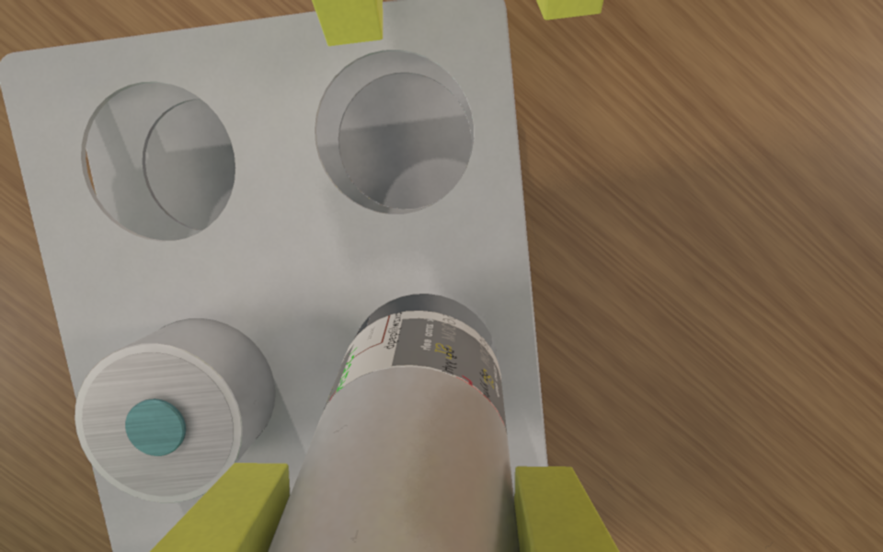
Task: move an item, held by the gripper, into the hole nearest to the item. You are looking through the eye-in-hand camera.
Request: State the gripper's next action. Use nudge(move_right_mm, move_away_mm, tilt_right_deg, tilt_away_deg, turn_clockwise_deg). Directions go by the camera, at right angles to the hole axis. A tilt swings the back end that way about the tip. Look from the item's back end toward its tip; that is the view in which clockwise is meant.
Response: nudge(0.0, 0.0, -2, -13, 0)
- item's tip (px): (420, 381)
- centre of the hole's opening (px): (423, 366)
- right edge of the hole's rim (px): (496, 379)
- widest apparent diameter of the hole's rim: 149 px
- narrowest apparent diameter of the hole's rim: 141 px
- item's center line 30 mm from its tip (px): (406, 490)
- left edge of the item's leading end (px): (342, 368)
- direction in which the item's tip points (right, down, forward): [0.04, -0.39, 0.92]
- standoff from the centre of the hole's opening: 9.6 mm
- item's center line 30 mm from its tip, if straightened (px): (408, 452)
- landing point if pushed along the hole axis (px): (423, 366)
